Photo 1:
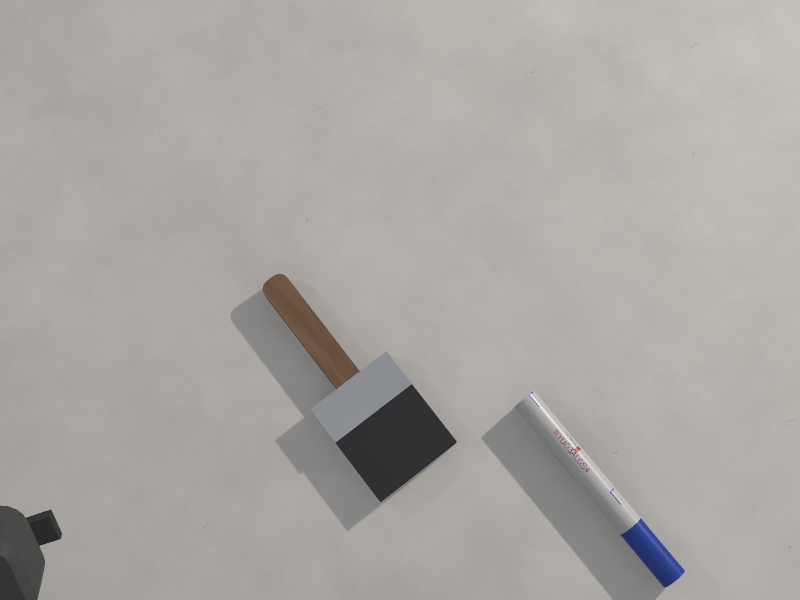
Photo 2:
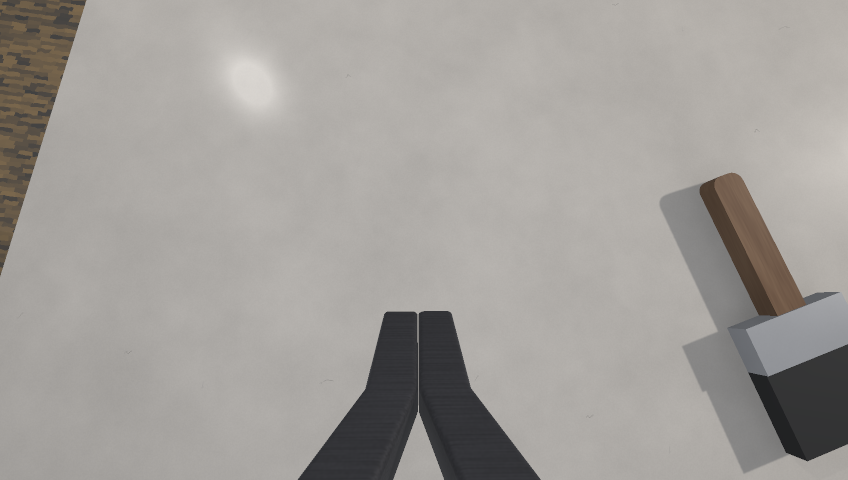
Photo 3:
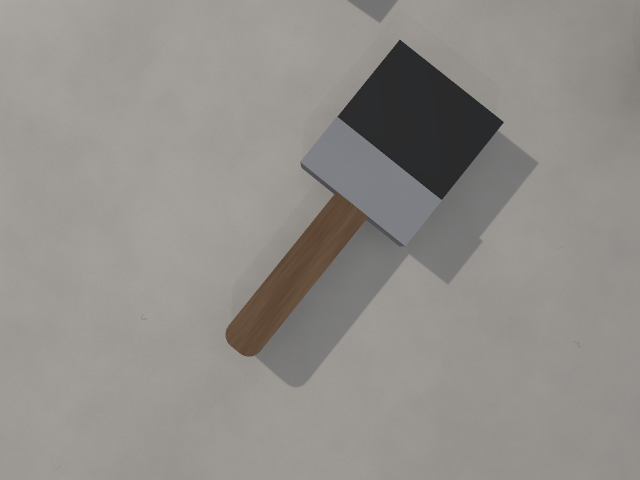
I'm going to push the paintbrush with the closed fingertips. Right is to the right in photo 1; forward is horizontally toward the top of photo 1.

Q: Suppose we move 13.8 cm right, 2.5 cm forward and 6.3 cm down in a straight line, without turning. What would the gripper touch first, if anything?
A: Nothing
